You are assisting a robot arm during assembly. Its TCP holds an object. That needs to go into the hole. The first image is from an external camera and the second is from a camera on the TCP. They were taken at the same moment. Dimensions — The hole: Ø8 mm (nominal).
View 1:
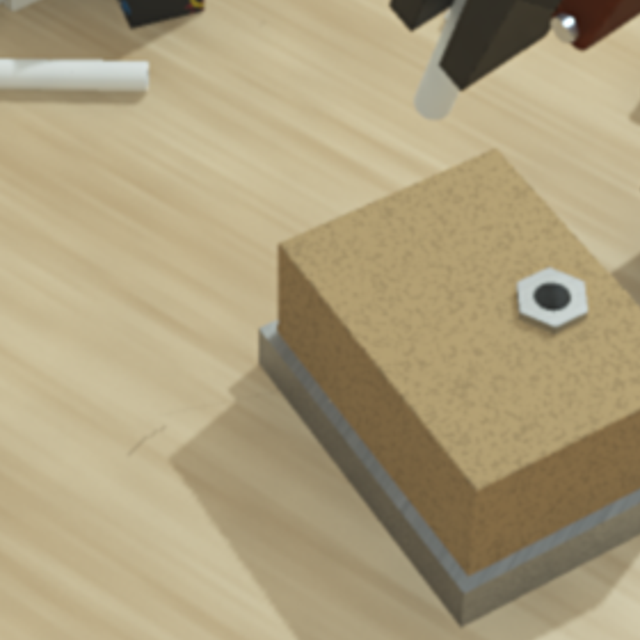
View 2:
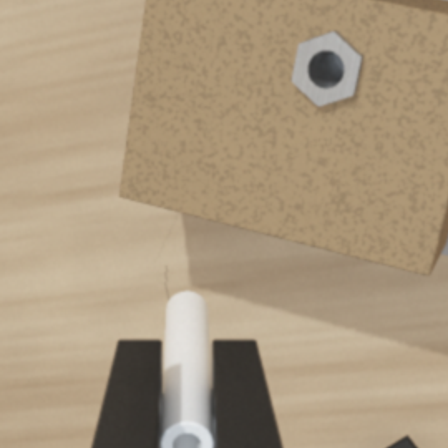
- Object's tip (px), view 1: (432, 102)
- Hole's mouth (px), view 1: (552, 296)
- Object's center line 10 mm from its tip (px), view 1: (443, 77)
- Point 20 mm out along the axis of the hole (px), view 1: (560, 231)
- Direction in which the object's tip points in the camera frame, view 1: [-0.18, 0.44, 0.88]
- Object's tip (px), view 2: (187, 310)
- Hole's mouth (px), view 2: (325, 69)
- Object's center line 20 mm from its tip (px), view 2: (187, 362)
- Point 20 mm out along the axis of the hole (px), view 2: (303, 82)
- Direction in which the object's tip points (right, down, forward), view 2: [0.00, -0.45, 0.89]
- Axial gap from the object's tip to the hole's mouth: 72 mm
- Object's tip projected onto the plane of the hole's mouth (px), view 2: (290, 212)
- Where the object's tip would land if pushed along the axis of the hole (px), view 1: (416, 354)
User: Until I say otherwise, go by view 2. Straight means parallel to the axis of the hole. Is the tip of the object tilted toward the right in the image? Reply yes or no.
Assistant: no
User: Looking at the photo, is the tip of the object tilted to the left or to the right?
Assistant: To the left.
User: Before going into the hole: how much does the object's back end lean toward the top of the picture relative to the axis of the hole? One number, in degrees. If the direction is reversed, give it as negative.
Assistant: -5
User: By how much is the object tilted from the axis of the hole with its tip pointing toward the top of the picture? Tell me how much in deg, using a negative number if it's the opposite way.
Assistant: 5
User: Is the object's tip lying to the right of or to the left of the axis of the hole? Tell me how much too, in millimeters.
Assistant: Left, 7 mm
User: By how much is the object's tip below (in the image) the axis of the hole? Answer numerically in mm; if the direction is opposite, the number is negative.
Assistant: 32
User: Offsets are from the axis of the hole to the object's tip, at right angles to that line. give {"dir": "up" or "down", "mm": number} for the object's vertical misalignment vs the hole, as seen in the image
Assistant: {"dir": "down", "mm": 32}
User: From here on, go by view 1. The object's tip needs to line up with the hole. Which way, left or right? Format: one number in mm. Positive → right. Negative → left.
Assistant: 27
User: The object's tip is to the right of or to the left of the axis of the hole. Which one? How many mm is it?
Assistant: Left, 27 mm
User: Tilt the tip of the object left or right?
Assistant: Right
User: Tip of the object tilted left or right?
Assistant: Left
